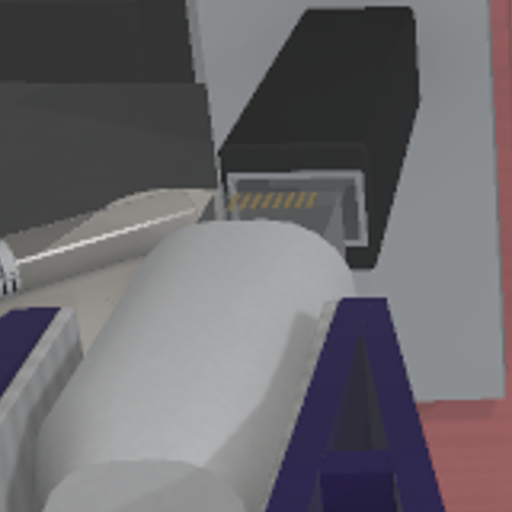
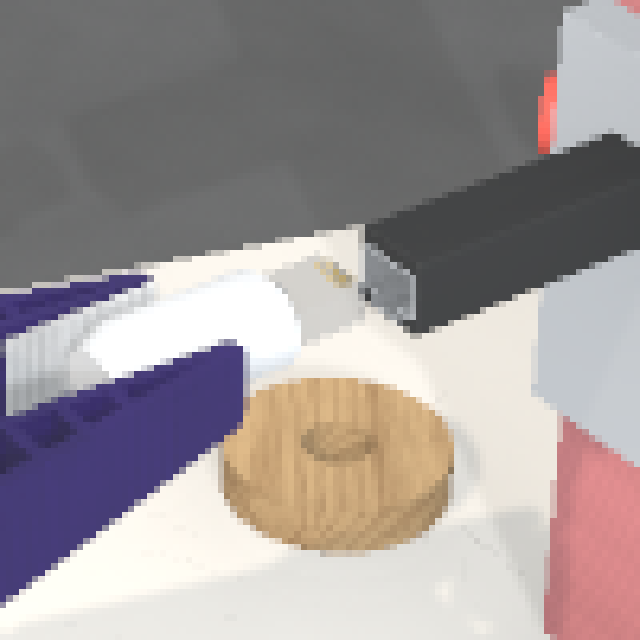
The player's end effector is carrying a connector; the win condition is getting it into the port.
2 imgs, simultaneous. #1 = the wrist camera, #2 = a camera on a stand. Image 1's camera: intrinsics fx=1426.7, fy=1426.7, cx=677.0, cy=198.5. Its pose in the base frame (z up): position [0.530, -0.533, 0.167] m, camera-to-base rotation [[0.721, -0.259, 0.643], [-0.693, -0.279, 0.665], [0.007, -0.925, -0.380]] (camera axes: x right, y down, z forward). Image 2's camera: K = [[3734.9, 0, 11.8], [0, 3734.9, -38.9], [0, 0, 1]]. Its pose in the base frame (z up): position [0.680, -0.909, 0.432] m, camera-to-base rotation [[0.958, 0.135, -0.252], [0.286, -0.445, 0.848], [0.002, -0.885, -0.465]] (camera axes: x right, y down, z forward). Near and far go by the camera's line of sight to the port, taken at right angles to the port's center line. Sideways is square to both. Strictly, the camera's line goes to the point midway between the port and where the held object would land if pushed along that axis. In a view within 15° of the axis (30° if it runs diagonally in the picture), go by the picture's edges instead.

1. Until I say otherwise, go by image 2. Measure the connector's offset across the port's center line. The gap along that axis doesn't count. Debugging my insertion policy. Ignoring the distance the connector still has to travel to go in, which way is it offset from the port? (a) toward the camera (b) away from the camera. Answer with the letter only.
a
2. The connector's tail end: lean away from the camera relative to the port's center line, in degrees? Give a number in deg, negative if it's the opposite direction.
0
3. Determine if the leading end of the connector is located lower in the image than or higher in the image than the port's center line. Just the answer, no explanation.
higher
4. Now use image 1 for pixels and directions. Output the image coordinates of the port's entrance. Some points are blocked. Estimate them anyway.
(298, 210)
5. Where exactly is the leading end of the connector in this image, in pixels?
(280, 224)
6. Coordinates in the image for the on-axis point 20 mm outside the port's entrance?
(261, 298)
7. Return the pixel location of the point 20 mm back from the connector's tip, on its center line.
(237, 321)
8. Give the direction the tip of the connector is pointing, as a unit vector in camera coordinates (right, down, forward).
[-0.08, -0.38, 0.92]
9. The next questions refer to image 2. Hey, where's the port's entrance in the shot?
(388, 281)
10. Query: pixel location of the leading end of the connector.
(343, 286)
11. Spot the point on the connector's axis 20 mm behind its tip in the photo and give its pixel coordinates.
(241, 326)
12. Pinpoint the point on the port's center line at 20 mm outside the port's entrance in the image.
(289, 320)
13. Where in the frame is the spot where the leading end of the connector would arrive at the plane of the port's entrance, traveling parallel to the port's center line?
(390, 268)
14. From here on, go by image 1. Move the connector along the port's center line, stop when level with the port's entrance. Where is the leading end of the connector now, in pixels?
(297, 186)
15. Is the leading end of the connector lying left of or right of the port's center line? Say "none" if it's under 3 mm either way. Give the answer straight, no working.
none
